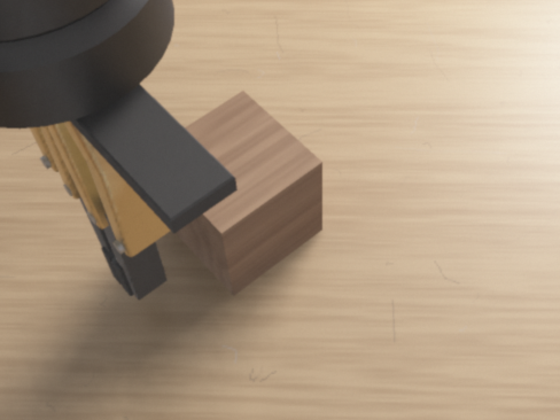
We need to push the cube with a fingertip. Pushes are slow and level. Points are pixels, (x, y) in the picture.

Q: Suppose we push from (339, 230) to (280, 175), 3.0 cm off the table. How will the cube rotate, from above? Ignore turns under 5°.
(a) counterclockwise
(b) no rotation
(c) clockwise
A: a
